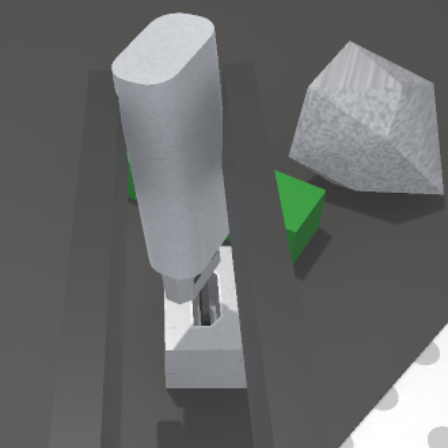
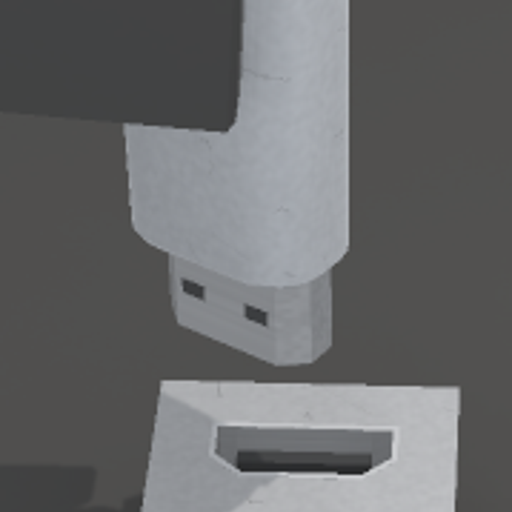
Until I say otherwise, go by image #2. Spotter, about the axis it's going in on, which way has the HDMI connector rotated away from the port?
Clockwise
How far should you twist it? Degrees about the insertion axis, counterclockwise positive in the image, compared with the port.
+32
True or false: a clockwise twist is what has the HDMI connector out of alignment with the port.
True
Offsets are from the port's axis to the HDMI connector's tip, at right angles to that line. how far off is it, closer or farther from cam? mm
farther, 2.6 mm
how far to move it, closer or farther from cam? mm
closer, 2.6 mm
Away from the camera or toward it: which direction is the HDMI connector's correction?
Toward the camera.
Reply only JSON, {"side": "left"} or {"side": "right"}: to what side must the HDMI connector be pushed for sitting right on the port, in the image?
{"side": "right"}
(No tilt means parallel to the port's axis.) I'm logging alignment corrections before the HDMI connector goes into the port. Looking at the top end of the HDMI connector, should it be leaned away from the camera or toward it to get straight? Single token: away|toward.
toward
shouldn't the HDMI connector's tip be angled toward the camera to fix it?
no
